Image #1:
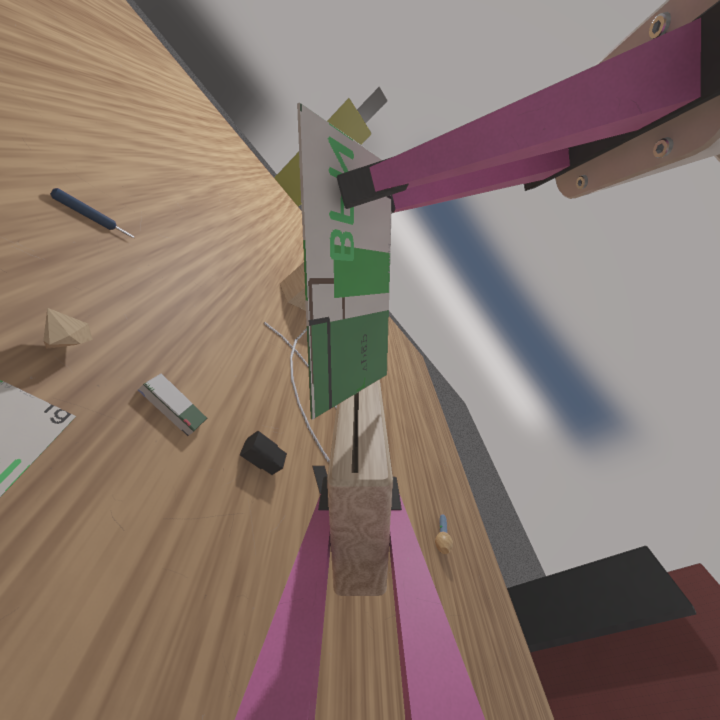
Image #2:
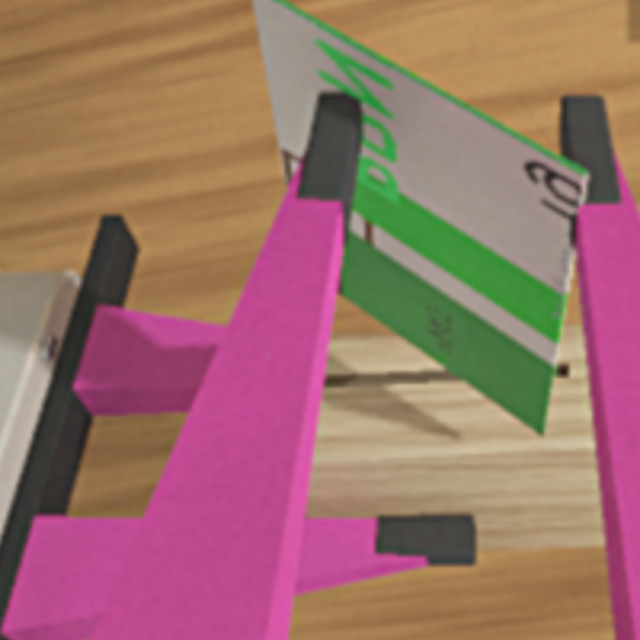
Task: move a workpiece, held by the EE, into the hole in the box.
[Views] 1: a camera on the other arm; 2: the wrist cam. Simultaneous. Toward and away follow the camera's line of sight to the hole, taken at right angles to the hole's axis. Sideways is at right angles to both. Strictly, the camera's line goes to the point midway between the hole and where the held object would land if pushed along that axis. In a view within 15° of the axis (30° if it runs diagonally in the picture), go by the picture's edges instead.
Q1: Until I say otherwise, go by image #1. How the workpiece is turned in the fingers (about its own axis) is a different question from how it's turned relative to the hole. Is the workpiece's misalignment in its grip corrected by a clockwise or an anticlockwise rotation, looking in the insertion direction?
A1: Anticlockwise
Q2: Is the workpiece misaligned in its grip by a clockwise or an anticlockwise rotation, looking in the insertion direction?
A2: Clockwise
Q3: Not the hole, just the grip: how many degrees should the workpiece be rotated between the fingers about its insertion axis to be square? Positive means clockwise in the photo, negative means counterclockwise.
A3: -31°
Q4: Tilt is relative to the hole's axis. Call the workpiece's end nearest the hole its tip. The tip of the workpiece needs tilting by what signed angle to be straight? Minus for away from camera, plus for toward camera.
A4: -8°
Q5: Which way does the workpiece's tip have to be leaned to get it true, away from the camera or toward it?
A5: Away
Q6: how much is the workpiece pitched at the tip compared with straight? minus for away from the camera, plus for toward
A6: +8°
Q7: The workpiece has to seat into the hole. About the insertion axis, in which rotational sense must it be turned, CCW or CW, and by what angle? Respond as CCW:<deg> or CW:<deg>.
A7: CCW:31
